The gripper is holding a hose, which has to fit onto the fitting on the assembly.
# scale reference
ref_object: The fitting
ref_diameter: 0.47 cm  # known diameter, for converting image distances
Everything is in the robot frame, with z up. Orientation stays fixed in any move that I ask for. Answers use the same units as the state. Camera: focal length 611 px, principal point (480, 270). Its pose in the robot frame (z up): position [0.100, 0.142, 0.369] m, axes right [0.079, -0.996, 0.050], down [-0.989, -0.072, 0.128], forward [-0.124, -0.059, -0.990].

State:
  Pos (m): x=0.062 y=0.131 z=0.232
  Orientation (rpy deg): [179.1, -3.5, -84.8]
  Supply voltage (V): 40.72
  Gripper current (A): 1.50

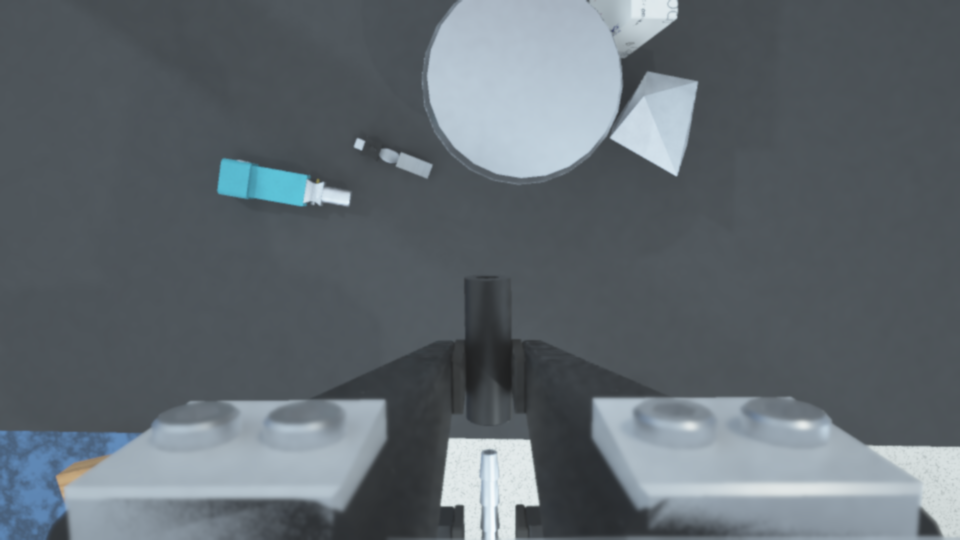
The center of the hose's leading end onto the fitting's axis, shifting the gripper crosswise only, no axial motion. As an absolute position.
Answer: x=0.062 y=0.131 z=0.232

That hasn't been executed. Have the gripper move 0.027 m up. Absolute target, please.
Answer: x=0.062 y=0.131 z=0.259
